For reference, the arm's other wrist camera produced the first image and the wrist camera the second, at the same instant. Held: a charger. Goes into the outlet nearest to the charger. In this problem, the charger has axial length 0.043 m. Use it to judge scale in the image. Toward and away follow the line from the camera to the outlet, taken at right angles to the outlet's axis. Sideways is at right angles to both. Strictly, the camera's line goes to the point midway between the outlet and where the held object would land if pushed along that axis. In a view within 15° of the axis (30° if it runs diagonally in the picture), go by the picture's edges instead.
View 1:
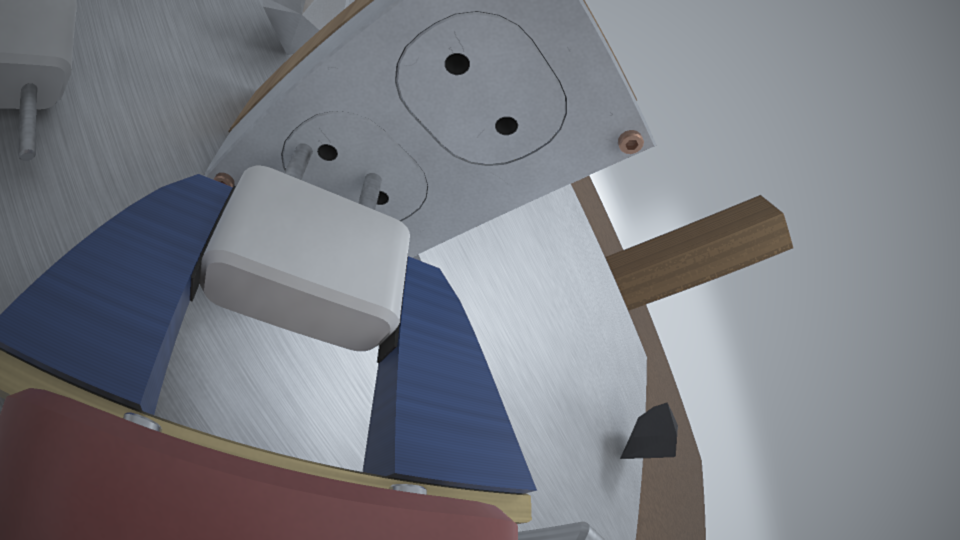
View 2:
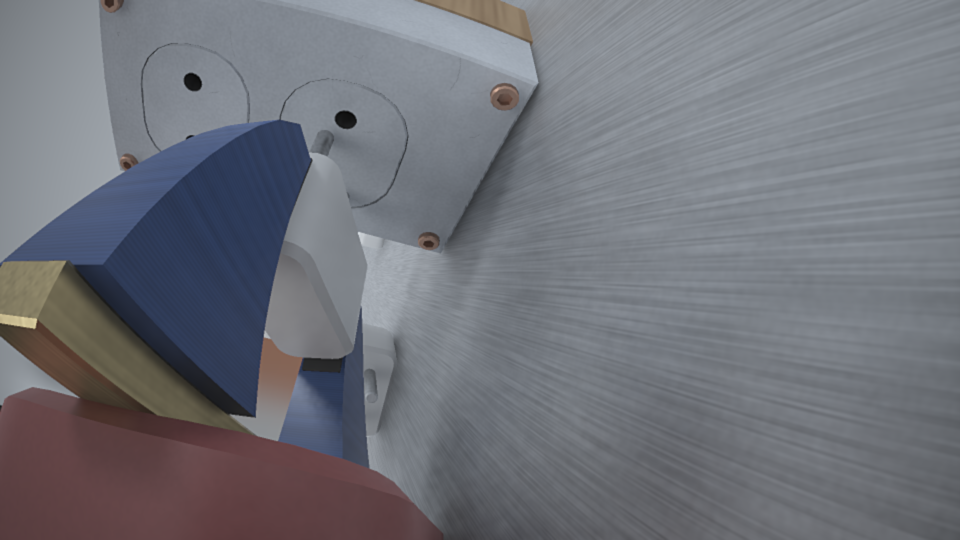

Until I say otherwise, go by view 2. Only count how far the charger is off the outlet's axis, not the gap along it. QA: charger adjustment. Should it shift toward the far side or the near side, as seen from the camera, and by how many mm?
Near side, 5.2 mm
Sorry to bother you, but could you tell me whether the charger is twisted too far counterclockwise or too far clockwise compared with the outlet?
Counterclockwise
